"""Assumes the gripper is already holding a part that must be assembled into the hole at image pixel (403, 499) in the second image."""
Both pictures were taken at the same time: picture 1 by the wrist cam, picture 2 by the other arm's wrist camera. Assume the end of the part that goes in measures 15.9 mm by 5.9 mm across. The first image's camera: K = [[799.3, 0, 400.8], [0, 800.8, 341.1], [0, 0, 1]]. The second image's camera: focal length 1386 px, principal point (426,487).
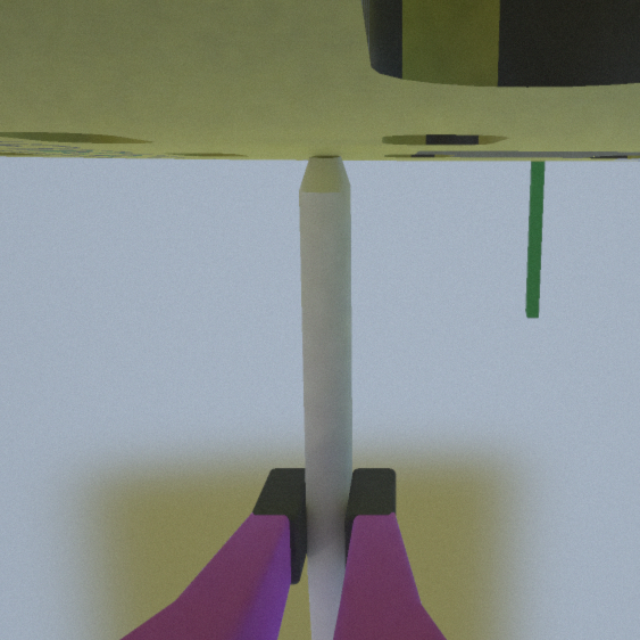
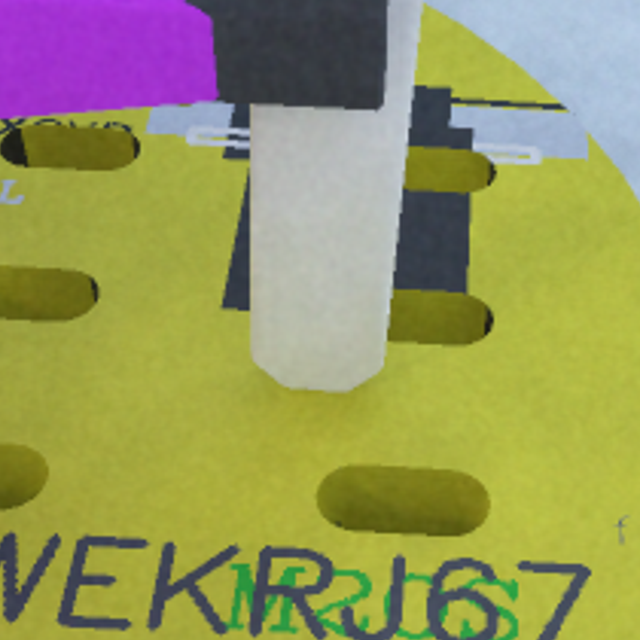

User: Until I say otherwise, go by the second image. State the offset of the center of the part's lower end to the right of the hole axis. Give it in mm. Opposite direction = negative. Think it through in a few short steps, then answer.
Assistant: Leading end at (316,379), hole at (403,499)
Gap along the axis ≈ 0.4 mm
Pushed straight in, it lands at (316,381)
Its miss has a component of 87.2 px left
Scale that way ≈ 8.53 px/mm
Offset = 87.2 / 8.53 = 10.2 mm
Answer: -10.2

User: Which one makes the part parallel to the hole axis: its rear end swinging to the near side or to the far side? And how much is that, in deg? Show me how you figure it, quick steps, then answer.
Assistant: Leading end at (316,379)
30 mm back along its center line: (326,181)
If it were straight, that would be at (310,179)
The difference has a component of 1.5 px to the near side
At about 6.06 px/mm, that's 1.5 / 6.06 = 0.2 mm
Its rear end leans asin(0.2 / 30) = 0° that way
Answer: 0 degrees

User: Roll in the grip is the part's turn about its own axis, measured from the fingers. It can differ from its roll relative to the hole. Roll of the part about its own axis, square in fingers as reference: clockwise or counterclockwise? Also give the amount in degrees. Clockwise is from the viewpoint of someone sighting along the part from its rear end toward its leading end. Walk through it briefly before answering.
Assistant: Across its leading end, its midline runs from (277,375) to (355,382)
Square in the fingers, that would run from (277,375) to (355,382)
So it's rolled about 0°
Answer: 0 degrees

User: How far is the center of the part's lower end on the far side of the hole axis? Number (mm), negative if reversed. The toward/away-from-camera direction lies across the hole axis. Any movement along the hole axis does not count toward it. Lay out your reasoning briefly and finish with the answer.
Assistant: The second image: leading end at (316,379), hole at (403,499)
The first image: leading end at (325,156), hole at (208,154)
Let g be the gap along the axis, d the offset away from the second image's camera, and s the offset to the right in the second image
s ≈ -10.2 mm
In the second image it looks 14.1 mm out along the axis: 0.63 g + 0.78 d + 0.04 s = 14.1
In the first image it looks 0.1 mm out along the axis: 1.0 g - 0.01 d + 0.02 s = 0.1
Solving: g = 0.5 mm, d = 18.2 mm
Answer: 18.2
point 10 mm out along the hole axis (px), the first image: (211,225)
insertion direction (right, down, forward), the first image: [0.01, -0.98, -0.20]
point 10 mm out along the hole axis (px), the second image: (405,441)
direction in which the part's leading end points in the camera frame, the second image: [-0.10, 0.63, 0.77]
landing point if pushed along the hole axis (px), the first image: (325,153)
